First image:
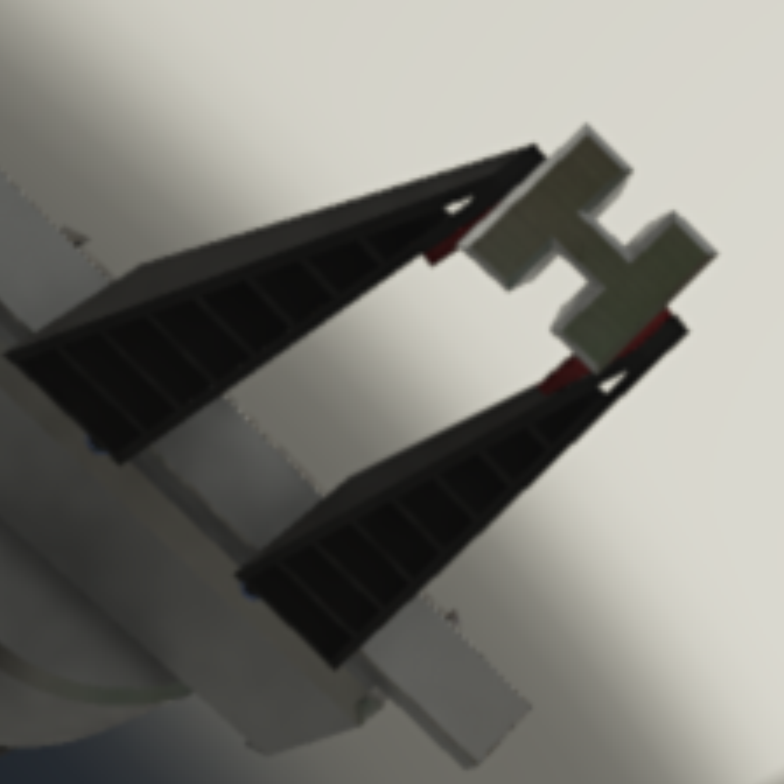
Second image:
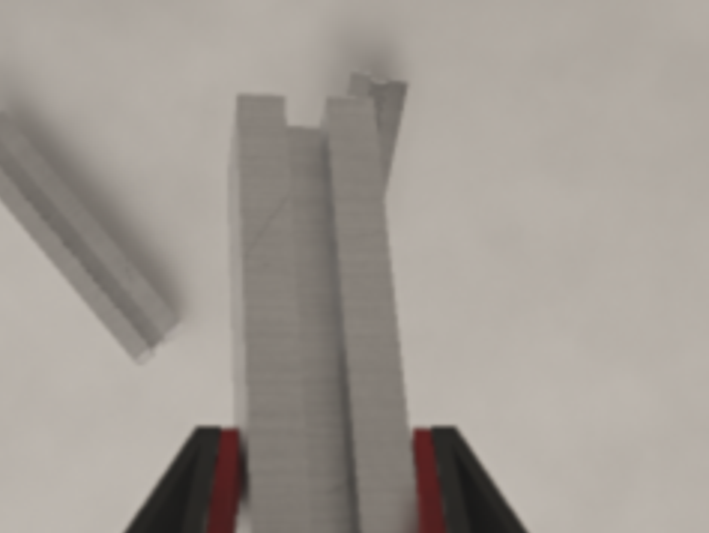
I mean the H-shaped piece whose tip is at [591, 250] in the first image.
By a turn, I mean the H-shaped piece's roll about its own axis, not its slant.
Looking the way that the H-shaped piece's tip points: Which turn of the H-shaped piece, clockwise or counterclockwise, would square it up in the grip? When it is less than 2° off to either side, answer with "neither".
counterclockwise

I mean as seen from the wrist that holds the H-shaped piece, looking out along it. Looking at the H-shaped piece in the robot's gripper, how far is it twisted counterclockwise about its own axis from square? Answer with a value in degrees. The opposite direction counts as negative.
-7

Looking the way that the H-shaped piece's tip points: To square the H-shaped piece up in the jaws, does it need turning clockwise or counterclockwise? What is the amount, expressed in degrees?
counterclockwise, 7°
